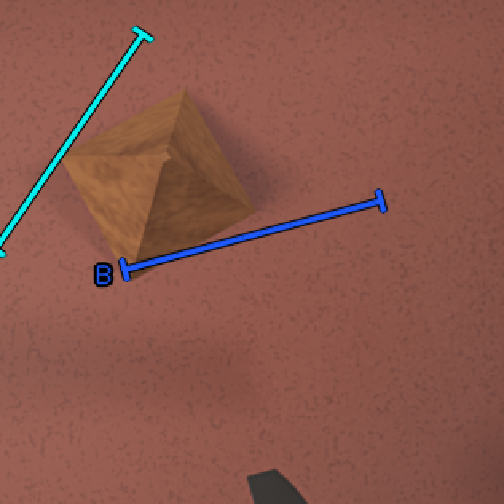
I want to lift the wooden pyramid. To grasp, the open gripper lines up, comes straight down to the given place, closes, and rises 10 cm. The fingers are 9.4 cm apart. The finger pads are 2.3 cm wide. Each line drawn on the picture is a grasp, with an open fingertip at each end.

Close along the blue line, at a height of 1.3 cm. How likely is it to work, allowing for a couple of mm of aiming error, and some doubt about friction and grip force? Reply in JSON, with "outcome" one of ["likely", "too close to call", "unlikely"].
{"outcome": "unlikely"}
